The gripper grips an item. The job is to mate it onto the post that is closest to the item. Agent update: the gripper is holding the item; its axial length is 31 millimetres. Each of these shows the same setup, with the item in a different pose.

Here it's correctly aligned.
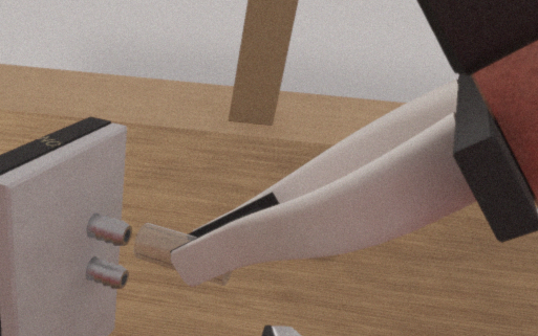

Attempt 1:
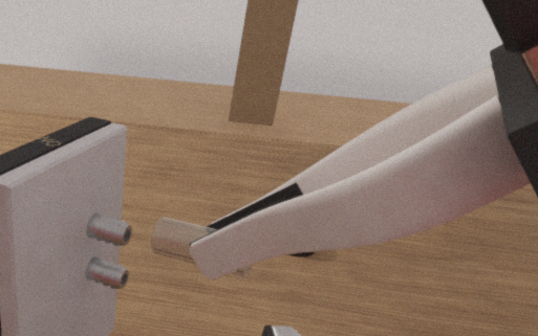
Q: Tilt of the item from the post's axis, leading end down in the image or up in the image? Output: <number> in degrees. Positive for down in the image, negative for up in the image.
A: 2
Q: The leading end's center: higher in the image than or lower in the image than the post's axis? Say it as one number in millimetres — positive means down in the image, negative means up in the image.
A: -3.2
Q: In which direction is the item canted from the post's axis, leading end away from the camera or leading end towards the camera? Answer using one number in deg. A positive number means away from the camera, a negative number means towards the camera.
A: 1
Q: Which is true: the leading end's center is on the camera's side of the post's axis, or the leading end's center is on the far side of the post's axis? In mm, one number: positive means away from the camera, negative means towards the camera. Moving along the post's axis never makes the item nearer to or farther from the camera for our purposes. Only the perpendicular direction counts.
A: -1.6
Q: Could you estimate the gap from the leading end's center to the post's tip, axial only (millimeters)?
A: 11.5 mm
